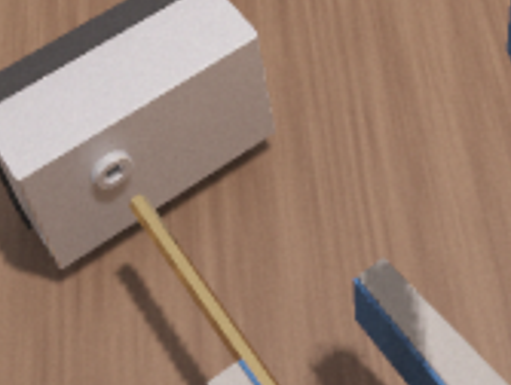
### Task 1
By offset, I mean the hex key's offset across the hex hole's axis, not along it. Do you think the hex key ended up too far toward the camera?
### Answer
Yes
